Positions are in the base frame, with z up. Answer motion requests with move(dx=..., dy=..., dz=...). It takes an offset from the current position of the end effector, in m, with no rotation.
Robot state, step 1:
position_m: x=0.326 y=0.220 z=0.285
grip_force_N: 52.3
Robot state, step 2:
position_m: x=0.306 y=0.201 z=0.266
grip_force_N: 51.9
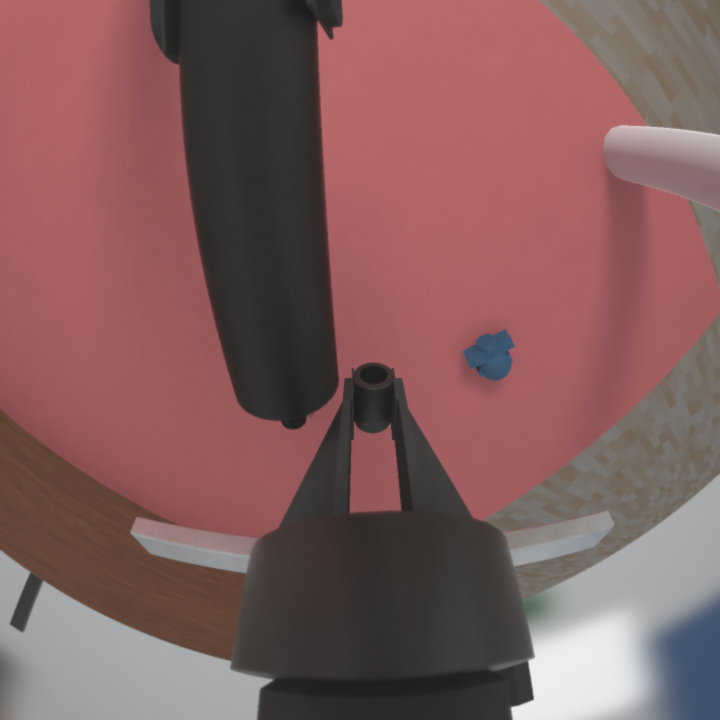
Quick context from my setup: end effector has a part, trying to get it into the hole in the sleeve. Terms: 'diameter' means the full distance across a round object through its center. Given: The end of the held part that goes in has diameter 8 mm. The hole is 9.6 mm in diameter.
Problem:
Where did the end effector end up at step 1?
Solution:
x=0.326 y=0.220 z=0.285
